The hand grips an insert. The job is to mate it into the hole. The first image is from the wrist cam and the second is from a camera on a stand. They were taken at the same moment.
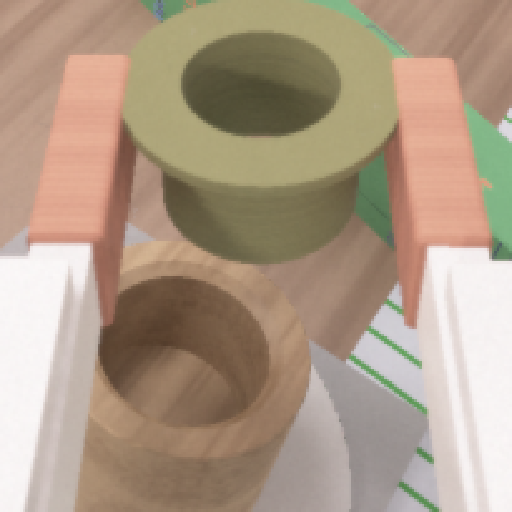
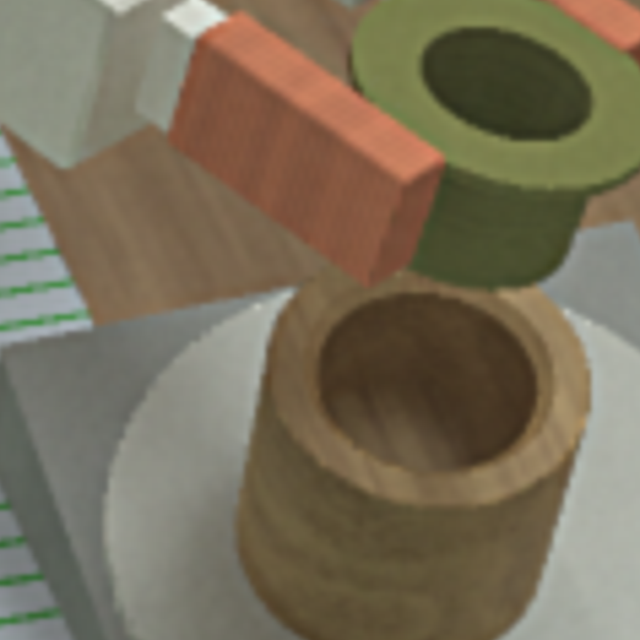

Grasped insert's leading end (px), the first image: (260, 187)
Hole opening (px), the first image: (187, 339)
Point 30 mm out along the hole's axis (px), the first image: (227, 220)
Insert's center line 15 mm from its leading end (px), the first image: (260, 115)
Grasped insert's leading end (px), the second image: (459, 214)
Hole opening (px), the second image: (429, 372)
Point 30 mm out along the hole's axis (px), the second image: (462, 233)
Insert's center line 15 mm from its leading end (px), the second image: (492, 123)
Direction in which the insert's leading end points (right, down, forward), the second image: [-0.22, 0.68, 0.70]
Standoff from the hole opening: 37.6 mm
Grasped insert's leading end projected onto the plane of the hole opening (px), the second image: (418, 389)
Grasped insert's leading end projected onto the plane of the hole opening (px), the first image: (206, 338)
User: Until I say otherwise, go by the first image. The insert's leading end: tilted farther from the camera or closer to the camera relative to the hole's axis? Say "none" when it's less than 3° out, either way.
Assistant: Farther
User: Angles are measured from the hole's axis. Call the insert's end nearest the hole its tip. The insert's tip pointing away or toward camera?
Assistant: away
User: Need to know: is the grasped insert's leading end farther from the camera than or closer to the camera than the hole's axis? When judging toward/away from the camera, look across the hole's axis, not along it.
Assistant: Farther
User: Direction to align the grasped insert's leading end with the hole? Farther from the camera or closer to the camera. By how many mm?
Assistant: 1.6 mm closer
